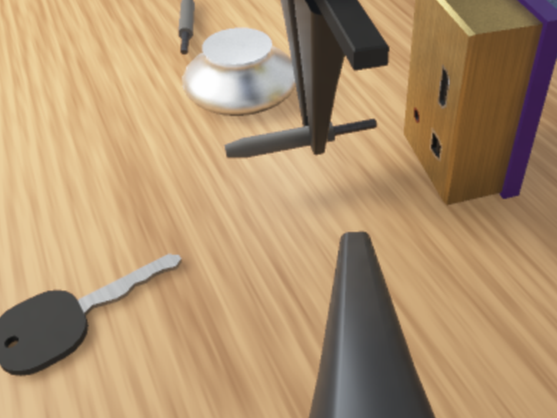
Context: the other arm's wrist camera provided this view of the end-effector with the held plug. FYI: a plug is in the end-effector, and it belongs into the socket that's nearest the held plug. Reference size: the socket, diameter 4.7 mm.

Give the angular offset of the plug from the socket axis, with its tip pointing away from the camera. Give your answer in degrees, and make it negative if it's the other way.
-0.1

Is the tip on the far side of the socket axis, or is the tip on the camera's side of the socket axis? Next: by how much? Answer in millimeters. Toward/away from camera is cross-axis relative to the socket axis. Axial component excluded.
0.0 mm
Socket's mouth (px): (416, 115)
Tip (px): (376, 123)
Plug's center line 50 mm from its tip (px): (250, 146)
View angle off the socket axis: 70.0 degrees
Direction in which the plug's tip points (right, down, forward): [0.95, -0.19, 0.26]
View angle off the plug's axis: 74.0 degrees
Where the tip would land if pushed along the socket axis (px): (416, 115)
